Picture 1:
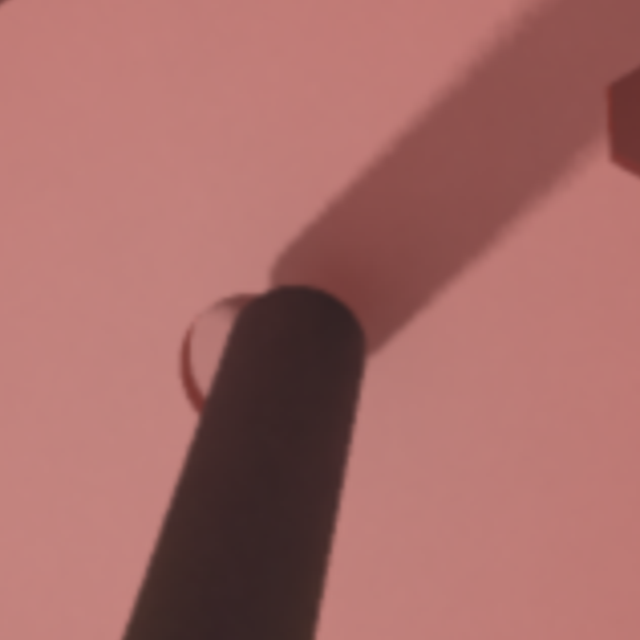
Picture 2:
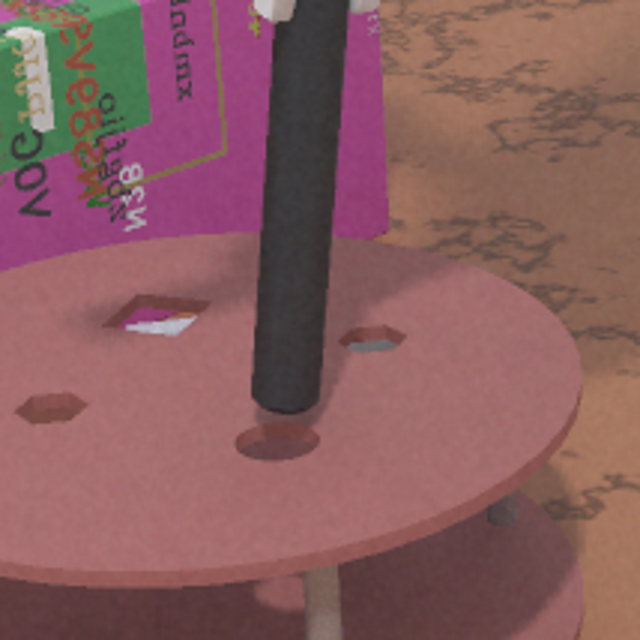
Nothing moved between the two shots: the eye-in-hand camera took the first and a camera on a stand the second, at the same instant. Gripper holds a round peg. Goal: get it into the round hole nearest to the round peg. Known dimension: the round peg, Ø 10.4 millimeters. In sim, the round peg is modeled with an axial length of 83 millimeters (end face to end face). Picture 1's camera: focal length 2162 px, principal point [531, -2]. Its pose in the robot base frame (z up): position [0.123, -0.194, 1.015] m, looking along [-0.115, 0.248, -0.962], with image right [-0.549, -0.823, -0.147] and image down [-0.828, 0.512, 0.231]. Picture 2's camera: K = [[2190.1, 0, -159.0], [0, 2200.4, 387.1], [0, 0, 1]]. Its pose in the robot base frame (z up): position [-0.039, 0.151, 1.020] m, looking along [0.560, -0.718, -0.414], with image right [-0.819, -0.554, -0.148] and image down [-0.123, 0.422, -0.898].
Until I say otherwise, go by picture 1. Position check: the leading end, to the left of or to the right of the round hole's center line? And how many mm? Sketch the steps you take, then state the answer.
Leading end at [298, 344], round hole at [259, 371]
Gap along the axis ≈ 3.4 mm
Pushed straight in, it lands at [310, 327]
Its miss has a component of 52.0 px to the right
Scale that way ≈ 12.78 px/mm
Offset = 52.0 / 12.78 = 4.1 mm
Answer: 4.1 mm right

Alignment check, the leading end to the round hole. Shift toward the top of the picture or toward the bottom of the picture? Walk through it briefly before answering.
Leading end at [298, 344], round hole at [259, 371]
Gap along the axis ≈ 3.4 mm
Pushed straight in, it lands at [310, 327]
Its miss has a component of 47.9 px toward the top of the picture
Scale that way ≈ 12.34 px/mm
Offset = 47.9 / 12.34 = 3.9 mm
Answer: Down

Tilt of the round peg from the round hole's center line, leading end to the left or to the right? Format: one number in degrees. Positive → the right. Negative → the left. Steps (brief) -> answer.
Leading end at [298, 344]
30 mm back along its center line: [247, 538]
If it were straight, that would be at [175, 534]
The difference has a component of 70.1 px to the right
At about 15.91 px/mm, that's 70.1 / 15.91 = 4.4 mm
Its rear end leans asin(4.4 / 30) = 8° that way, so its leading end points to the left
Answer: -8
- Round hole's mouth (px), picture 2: [277, 441]
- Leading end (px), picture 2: [284, 404]
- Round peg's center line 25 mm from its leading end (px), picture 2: [295, 248]
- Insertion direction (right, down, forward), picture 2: [0.15, 0.90, 0.41]
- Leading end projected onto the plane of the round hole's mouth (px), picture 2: [286, 424]
